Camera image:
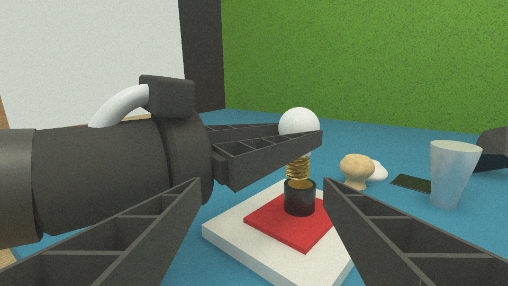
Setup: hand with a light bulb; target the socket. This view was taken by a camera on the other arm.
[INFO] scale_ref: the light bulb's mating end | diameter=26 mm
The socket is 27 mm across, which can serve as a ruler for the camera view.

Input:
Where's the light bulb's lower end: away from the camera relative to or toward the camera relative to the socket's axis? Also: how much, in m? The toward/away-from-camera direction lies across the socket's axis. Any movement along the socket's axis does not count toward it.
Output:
Can't tell exactly from this view: probably between 0.0100 m toward and 0.0010 m away. A closer look or another angle would help.
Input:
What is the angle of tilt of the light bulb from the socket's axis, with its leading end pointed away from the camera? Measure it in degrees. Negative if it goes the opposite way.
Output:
-1.6
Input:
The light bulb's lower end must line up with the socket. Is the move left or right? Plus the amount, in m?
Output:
right, 0.0032 m
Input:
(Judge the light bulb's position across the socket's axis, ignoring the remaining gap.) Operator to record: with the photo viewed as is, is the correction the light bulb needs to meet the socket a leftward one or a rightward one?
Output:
Rightward
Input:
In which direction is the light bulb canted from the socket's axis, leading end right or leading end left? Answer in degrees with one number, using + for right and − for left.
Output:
0.3
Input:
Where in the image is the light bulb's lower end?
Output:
(297, 176)
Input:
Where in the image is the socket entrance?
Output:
(300, 183)
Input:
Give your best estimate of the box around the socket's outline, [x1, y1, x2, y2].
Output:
[287, 178, 312, 189]
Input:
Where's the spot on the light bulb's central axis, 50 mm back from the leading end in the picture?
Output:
(298, 130)
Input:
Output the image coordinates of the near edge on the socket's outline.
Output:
(299, 189)
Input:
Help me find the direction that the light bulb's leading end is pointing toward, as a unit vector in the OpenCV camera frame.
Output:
[0.01, 0.97, 0.25]
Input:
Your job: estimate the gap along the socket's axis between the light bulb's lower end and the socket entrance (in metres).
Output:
0.0094 m
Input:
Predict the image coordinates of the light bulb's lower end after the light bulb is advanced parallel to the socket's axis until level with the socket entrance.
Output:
(297, 184)
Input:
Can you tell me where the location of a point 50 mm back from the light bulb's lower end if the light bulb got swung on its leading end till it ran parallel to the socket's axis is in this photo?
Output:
(298, 131)
